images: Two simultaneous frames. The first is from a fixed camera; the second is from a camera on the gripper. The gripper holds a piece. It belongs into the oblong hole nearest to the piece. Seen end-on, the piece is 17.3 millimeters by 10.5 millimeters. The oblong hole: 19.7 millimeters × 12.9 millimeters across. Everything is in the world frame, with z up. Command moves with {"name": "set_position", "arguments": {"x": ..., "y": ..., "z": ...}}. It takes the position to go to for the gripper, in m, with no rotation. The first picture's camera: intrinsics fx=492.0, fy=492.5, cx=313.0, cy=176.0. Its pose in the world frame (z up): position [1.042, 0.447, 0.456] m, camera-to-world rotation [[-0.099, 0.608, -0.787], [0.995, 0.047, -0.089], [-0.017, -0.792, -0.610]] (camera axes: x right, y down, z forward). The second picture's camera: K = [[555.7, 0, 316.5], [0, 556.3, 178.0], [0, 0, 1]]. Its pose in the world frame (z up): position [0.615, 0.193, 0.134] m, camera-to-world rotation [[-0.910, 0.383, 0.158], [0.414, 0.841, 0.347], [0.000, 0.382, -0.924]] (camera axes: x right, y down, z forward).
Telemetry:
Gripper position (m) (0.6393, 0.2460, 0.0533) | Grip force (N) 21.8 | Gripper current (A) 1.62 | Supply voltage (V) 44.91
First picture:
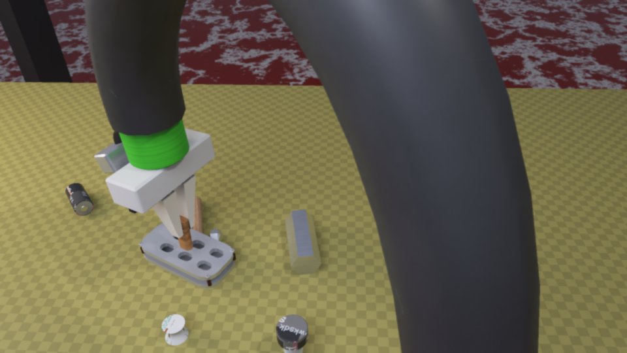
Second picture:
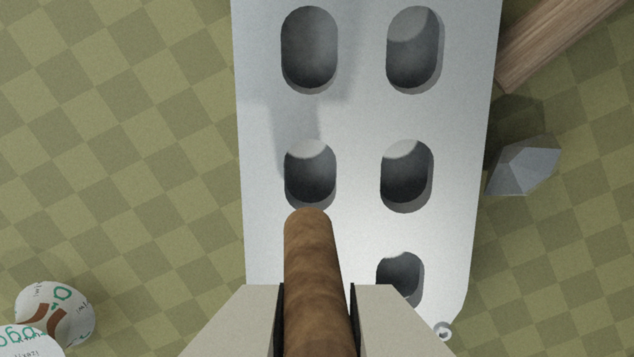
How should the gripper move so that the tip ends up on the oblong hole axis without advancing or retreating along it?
{"name": "set_position", "arguments": {"x": 0.6362, "y": 0.2399, "z": 0.0533}}
